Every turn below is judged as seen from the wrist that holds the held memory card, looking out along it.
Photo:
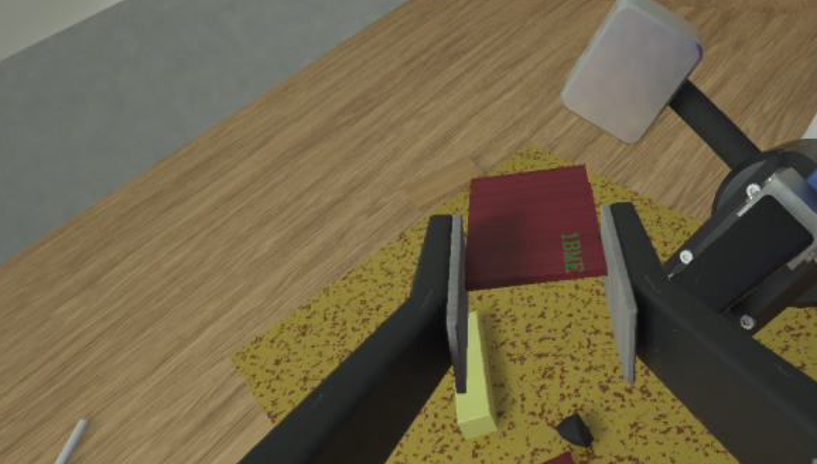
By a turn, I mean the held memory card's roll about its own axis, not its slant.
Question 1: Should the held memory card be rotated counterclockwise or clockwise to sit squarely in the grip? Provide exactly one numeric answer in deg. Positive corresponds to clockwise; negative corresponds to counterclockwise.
5

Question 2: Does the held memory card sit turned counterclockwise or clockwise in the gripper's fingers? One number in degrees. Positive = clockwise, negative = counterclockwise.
-5
